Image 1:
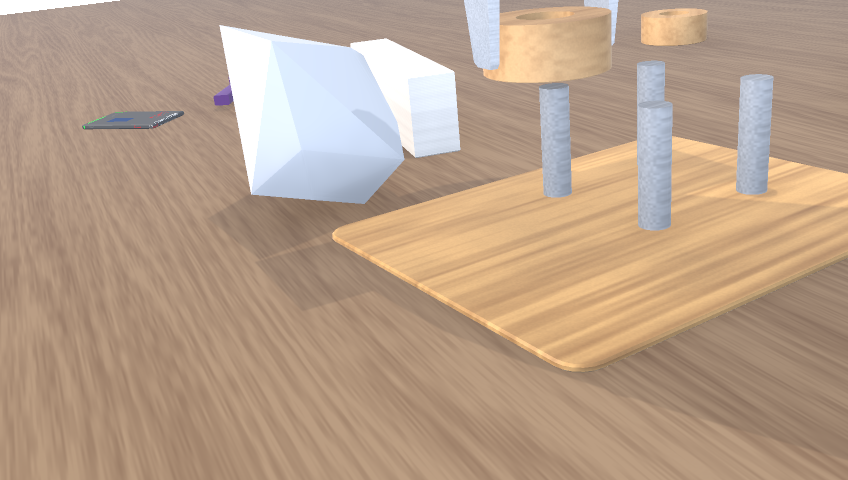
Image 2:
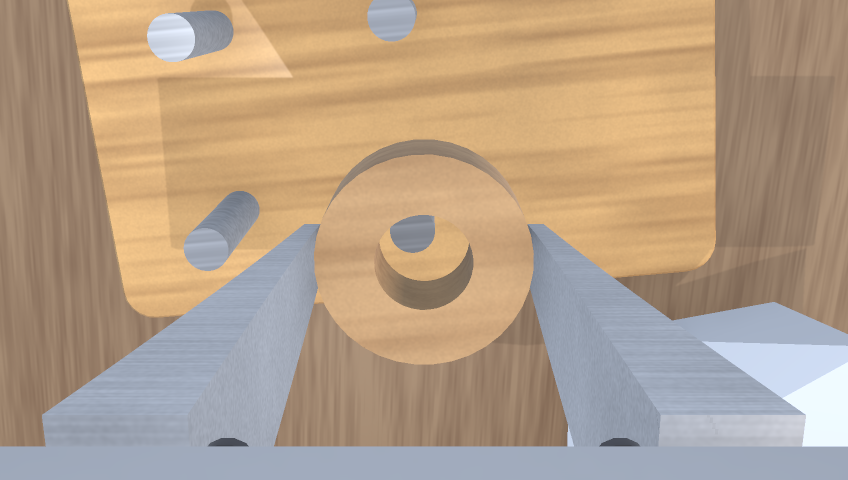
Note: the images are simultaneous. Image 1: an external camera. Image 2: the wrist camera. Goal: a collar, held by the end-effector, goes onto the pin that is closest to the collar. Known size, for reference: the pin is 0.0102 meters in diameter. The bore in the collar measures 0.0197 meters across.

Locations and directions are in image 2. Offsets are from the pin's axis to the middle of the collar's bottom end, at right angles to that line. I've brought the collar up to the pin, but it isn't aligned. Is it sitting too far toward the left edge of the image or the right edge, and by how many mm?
The right edge, 2.6 mm
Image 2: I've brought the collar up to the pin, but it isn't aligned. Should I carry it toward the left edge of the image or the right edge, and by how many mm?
The left edge, 2.6 mm
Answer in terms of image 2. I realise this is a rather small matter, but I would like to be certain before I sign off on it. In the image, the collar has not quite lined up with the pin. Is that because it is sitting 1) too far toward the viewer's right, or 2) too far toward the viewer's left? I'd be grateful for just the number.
1
